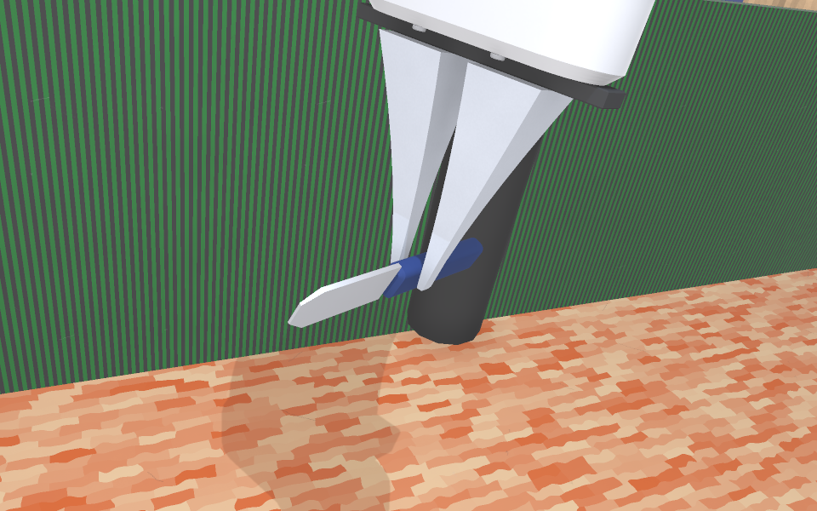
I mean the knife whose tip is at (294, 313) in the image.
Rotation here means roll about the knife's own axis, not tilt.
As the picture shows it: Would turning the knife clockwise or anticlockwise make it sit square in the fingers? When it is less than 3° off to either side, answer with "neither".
Anticlockwise

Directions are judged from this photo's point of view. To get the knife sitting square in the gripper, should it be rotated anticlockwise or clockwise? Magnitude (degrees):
19° anticlockwise

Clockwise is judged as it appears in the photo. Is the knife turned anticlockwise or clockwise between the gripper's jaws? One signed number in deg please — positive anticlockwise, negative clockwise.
-19
